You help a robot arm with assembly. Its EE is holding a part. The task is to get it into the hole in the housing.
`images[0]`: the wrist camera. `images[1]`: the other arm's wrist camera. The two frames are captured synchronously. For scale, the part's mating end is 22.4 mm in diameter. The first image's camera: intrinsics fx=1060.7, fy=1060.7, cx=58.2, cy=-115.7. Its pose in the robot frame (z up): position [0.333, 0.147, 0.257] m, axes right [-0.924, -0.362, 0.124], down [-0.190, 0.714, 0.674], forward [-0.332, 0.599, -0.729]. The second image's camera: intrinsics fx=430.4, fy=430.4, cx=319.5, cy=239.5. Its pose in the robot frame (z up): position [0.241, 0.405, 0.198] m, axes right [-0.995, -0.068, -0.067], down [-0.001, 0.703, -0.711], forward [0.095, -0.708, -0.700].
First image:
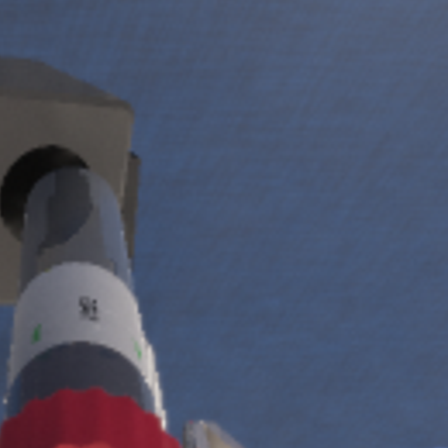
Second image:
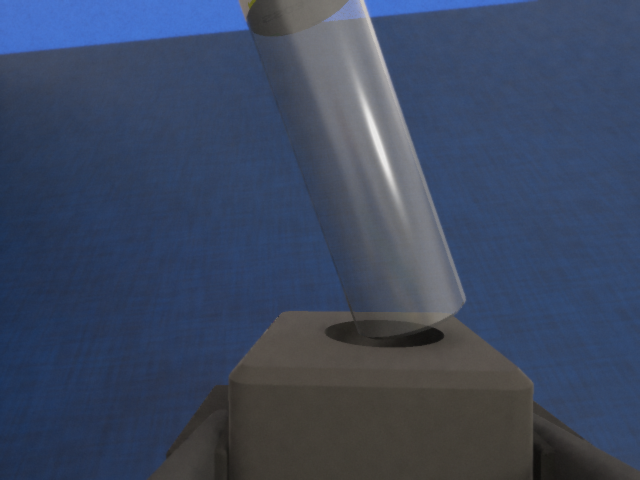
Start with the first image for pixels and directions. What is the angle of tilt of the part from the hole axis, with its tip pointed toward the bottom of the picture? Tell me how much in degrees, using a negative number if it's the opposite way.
0

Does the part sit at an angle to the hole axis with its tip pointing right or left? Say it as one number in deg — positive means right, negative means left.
20

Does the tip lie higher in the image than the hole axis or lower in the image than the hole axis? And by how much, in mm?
lower, 3.4 mm

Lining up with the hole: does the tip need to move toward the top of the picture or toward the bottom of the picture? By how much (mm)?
up, 3.4 mm

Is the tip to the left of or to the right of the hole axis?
right

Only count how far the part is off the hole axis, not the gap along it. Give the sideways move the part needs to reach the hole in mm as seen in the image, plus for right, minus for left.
-5.0 mm

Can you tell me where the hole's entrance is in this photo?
(47,196)

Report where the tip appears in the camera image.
(72,212)

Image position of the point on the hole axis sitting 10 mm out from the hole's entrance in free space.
(61,208)

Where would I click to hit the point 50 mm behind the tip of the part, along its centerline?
(75,293)

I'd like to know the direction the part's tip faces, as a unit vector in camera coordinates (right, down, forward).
[0.00, 0.00, 1.00]

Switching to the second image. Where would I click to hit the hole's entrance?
(383,331)

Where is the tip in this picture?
(411,317)

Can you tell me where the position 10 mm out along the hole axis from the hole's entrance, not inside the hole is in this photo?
(383,284)

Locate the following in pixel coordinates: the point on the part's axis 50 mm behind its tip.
(327,79)

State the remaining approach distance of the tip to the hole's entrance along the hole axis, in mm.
3.6 mm

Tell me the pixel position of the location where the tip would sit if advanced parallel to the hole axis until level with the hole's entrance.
(411,335)

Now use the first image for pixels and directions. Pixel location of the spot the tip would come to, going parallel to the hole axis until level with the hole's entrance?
(66,208)
